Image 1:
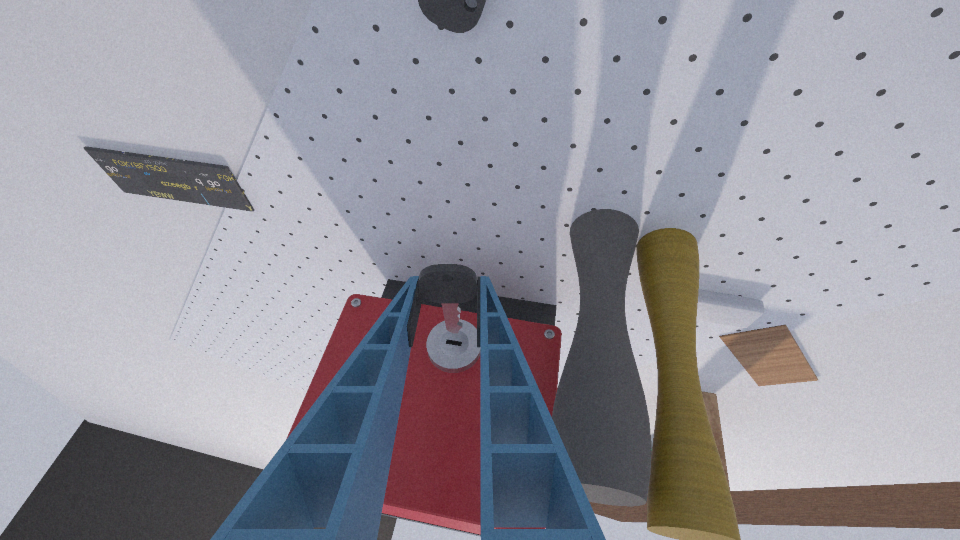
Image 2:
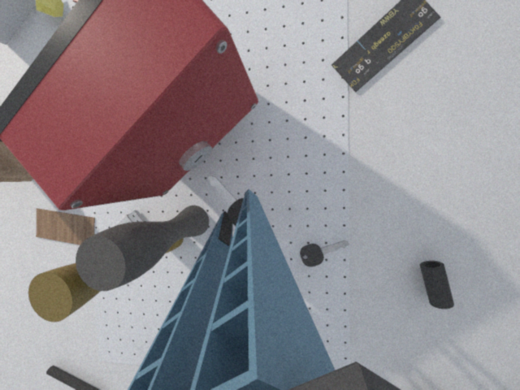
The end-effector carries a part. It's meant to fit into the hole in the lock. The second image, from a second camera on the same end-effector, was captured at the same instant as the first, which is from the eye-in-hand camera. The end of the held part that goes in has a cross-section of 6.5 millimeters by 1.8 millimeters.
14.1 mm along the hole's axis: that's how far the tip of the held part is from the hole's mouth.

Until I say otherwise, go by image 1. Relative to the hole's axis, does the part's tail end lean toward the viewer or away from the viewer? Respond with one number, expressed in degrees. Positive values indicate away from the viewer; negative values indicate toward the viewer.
1
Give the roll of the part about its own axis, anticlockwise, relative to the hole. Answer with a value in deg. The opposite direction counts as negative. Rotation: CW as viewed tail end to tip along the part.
11
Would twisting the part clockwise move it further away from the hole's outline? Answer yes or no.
No
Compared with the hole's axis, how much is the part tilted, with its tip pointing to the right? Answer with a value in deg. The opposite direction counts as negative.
1
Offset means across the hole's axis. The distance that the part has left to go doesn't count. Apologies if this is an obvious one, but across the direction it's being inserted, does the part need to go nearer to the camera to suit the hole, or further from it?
further
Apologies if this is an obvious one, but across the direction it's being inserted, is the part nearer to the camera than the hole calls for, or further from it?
nearer
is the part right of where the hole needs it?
yes
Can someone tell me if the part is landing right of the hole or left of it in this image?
It's landing right of it.
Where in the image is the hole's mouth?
(453, 342)
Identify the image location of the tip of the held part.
(455, 331)
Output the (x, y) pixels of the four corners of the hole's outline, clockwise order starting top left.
(446, 339), (462, 341), (461, 346), (445, 343)
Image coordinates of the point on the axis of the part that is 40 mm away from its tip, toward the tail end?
(446, 271)
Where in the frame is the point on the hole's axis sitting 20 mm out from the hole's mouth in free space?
(451, 319)
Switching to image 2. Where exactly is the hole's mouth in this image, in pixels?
(198, 158)
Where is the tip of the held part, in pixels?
(209, 176)
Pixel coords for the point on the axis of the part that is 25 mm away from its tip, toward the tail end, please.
(235, 205)
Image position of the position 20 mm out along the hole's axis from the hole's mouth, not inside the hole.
(218, 181)
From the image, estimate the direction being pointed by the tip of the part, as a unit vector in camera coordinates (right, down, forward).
[-0.67, -0.74, 0.04]
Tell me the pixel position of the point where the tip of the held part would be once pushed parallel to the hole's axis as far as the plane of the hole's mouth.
(195, 160)
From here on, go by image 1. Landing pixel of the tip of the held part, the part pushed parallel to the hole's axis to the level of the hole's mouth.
(457, 347)
